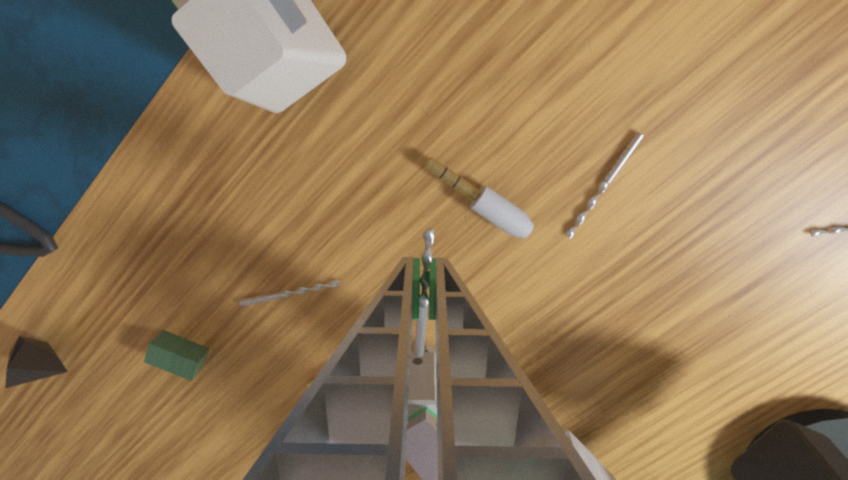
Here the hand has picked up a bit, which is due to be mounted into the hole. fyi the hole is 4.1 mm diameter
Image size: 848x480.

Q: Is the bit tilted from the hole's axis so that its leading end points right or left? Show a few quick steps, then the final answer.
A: Leading end at (418, 354)
50 mm back along its center line: (427, 250)
If it were straight, that would be at (419, 241)
The difference has a component of 7.2 px right
At about 2.95 px/mm, that's 7.2 / 2.95 = 2.4 mm
Its tail end leans asin(2.4 / 50) = 3° that way, so its leading end points left
=> Left

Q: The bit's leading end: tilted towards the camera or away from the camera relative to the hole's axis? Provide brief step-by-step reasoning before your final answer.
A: If it were straight, the bit would be seen about 49° from end-on
It's seen about 42° from end-on
Its tail end leans 49 - 42 = 7° towards the camera, so its leading end points away from the camera
=> Away

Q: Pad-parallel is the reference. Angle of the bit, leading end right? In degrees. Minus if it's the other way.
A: -3
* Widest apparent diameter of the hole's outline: 10 px
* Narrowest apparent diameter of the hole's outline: 7 px
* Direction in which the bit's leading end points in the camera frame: [-0.06, 0.82, 0.56]
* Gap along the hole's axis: 2.4 mm
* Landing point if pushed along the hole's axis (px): (418, 358)
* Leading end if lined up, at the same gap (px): (417, 356)
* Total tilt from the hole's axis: 7°
